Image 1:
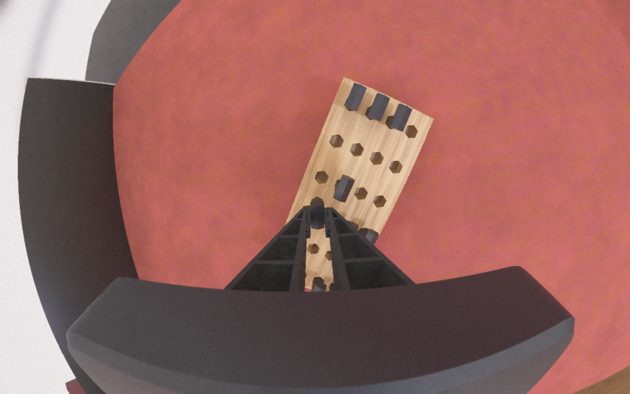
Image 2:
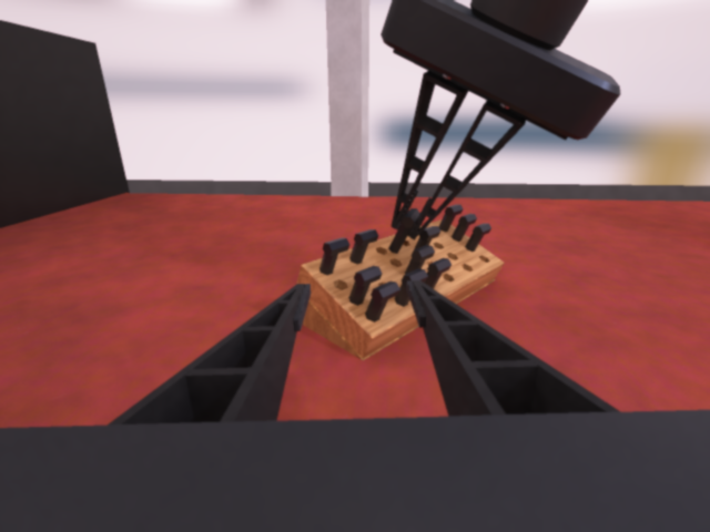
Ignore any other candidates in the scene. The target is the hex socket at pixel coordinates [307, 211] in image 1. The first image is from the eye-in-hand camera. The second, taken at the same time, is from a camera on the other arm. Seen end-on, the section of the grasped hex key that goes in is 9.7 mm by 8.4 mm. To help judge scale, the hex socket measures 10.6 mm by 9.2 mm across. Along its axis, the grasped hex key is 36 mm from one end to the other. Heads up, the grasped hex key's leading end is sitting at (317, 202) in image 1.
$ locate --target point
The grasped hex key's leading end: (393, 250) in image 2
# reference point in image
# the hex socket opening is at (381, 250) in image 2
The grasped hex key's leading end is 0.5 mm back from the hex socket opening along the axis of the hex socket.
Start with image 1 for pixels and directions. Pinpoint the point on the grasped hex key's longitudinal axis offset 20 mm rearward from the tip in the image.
(317, 212)
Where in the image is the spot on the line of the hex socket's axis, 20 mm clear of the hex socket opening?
(304, 221)
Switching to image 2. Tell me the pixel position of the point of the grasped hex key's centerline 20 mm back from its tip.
(403, 231)
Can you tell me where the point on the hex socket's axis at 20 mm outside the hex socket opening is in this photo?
(390, 229)
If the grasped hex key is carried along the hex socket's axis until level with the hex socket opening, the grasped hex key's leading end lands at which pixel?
(393, 250)
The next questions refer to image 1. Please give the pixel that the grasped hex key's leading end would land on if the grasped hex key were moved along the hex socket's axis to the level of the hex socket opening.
(317, 202)
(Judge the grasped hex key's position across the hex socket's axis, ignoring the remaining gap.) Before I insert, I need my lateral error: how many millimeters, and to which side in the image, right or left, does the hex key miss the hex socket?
4.9 mm, right
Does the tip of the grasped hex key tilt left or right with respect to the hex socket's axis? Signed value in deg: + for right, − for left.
-5
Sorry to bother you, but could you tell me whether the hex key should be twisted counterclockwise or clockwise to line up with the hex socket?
Clockwise
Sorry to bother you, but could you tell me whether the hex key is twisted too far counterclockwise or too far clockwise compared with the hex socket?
Counterclockwise
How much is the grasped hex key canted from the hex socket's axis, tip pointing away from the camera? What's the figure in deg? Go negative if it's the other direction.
-1
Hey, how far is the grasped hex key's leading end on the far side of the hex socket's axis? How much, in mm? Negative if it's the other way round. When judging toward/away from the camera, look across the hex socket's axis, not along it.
-9.2
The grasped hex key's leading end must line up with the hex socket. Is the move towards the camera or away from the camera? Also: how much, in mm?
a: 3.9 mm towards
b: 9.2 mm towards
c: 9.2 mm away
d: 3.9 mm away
c
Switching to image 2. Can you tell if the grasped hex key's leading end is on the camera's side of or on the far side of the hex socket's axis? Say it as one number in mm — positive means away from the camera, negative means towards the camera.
6.2
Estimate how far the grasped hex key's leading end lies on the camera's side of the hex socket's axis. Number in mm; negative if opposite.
-6.2
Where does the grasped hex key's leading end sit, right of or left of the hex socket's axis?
right
